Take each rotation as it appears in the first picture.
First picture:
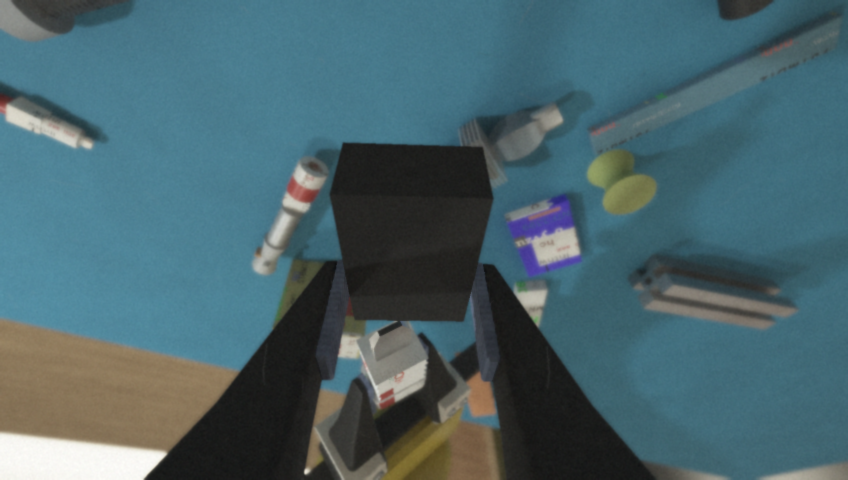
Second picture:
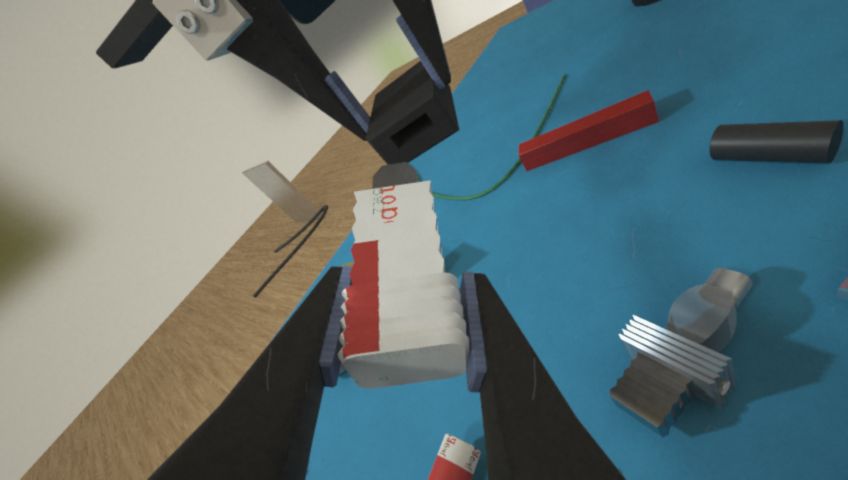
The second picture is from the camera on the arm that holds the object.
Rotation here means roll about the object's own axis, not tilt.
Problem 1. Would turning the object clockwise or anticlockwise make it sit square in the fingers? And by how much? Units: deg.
Anticlockwise, 10 deg
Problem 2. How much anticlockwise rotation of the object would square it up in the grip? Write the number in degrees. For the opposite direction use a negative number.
10
